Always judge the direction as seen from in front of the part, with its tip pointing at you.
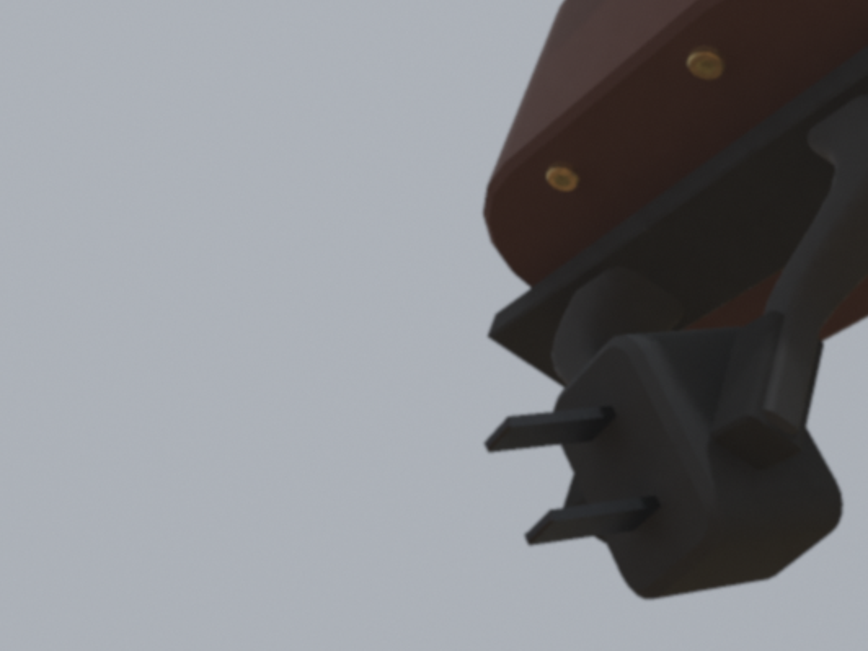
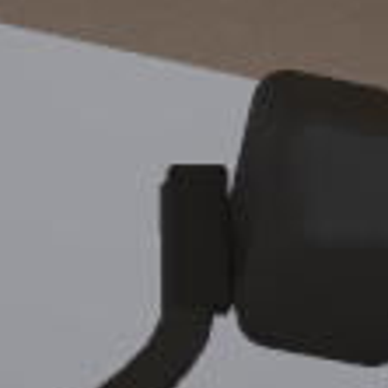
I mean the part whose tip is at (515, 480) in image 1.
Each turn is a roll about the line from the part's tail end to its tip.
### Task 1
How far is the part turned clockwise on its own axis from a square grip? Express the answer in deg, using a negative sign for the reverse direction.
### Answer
-11.4
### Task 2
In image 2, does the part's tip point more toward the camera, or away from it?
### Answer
away
